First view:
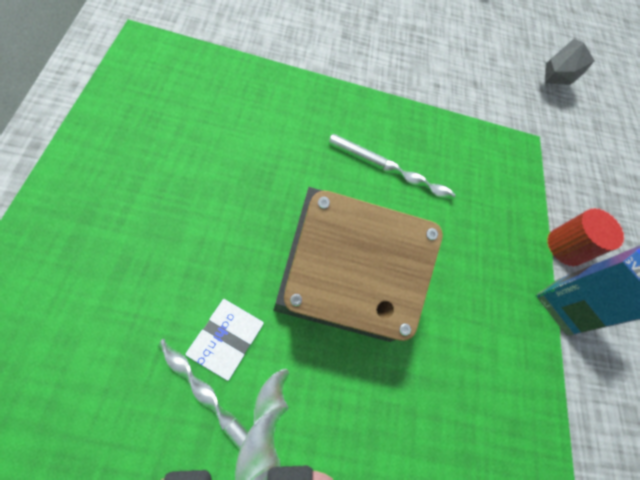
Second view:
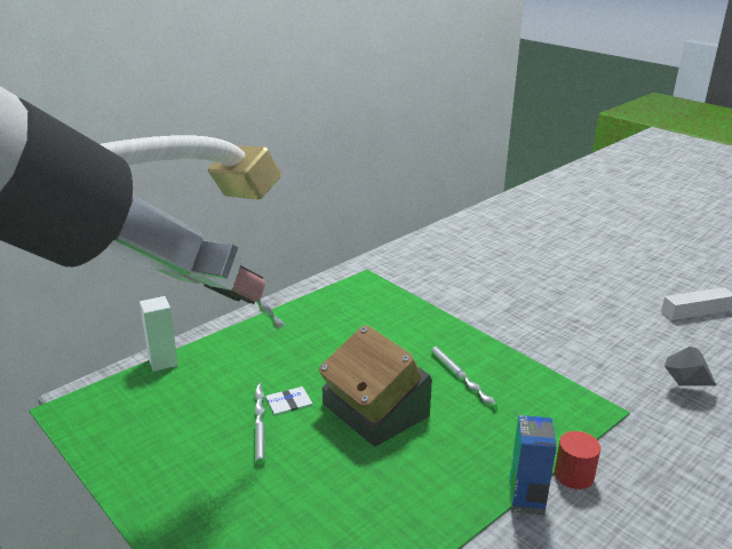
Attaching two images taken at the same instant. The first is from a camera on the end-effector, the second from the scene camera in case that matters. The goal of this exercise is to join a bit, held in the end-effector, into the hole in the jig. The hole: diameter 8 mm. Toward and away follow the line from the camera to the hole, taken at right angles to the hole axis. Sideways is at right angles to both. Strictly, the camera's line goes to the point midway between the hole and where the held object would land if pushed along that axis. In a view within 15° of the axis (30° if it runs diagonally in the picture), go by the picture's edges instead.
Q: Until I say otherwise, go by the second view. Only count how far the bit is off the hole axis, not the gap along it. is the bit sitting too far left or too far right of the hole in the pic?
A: too far left
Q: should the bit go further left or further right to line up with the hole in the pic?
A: further right
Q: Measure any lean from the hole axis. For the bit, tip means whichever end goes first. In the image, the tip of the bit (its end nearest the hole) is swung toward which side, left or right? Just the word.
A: right
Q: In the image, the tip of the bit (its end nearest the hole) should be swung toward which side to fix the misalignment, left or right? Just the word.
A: left
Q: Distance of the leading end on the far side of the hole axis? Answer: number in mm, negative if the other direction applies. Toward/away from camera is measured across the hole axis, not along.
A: +35
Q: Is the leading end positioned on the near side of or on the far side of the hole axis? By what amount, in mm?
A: far side, 35 mm
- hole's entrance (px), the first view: (385,309)
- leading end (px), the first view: (278,380)
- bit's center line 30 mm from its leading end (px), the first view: (261,451)
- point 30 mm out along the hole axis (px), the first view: (405,326)
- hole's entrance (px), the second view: (361,386)
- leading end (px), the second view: (279,327)
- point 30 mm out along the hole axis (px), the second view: (347,363)
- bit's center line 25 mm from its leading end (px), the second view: (262,306)
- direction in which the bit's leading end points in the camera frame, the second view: [0.40, 0.63, 0.66]
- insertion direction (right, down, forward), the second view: [0.33, 0.66, 0.68]
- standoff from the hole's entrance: 62 mm
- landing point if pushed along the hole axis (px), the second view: (312,376)
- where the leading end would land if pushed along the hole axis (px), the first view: (284,324)
